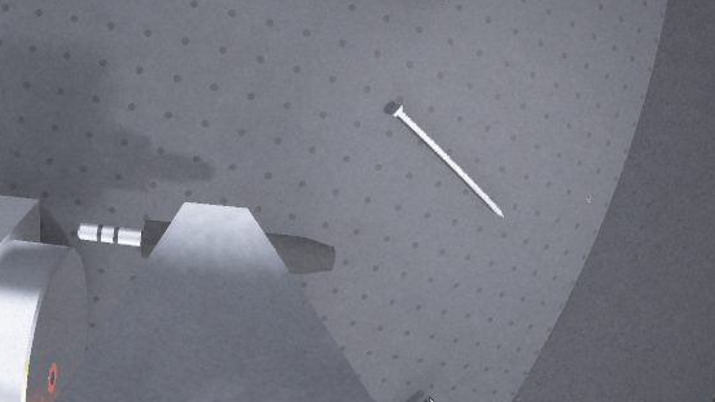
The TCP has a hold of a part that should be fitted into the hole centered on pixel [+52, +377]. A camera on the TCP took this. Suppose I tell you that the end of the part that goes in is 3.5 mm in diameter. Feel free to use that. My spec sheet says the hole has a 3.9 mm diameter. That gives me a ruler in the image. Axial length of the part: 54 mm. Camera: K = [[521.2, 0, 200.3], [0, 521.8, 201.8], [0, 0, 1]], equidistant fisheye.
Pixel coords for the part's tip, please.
[79, 230]
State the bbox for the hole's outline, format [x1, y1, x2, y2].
[50, 370, 54, 385]
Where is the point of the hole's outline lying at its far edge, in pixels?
[54, 377]
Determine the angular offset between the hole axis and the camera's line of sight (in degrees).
77°
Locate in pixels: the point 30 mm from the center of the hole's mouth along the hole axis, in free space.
[170, 392]
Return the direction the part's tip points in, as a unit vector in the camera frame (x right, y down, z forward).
[-0.99, -0.11, -0.01]
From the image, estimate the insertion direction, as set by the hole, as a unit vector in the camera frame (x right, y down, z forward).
[-0.99, -0.10, -0.01]
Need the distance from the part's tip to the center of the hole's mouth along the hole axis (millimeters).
7.5 mm
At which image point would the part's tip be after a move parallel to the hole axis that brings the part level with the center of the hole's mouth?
[45, 226]
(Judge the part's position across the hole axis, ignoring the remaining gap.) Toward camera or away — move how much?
23.0 mm away from the camera.
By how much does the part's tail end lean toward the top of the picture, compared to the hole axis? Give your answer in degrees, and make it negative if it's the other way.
-1
